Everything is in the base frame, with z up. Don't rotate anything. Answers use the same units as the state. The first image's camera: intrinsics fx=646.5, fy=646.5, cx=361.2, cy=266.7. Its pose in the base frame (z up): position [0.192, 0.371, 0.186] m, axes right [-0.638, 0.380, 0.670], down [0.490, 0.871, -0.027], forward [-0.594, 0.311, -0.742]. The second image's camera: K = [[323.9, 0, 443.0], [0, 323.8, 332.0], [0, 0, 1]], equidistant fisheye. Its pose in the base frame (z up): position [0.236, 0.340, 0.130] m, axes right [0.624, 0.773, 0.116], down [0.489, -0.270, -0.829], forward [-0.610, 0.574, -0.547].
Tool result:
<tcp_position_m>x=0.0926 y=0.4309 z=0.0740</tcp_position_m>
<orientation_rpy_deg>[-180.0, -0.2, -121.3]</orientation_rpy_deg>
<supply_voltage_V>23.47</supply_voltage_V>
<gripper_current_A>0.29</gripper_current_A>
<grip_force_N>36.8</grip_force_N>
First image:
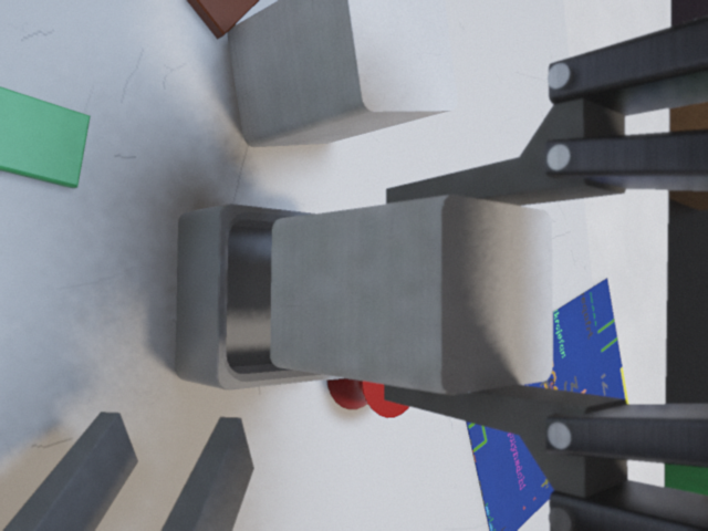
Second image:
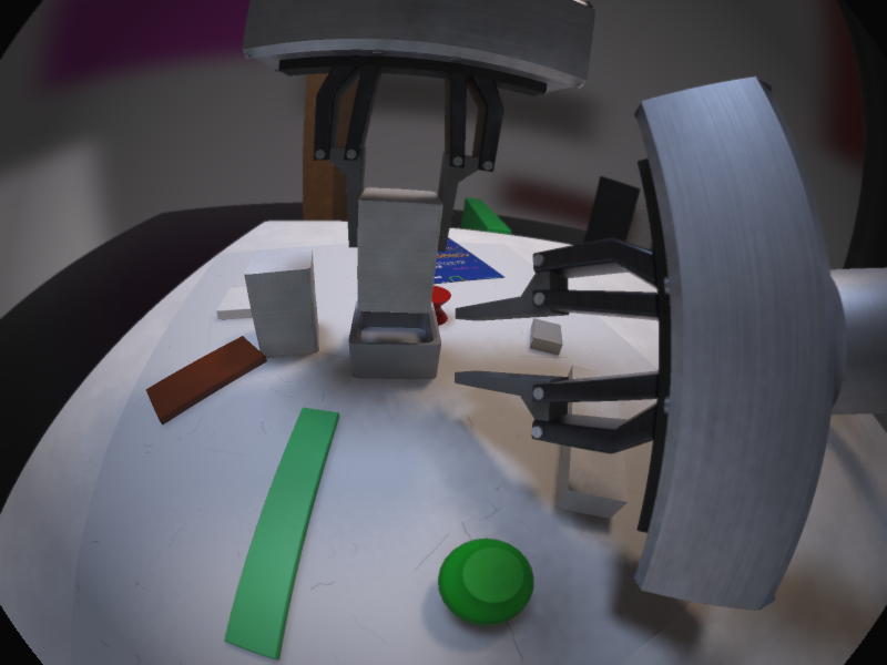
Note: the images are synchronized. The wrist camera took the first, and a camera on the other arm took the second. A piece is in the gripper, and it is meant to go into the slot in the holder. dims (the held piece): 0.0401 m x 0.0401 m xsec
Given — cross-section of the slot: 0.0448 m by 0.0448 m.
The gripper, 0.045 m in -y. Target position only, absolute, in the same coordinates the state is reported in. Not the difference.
x=0.0926 y=0.3859 z=0.0740
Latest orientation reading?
[-180.0, -0.2, -121.3]
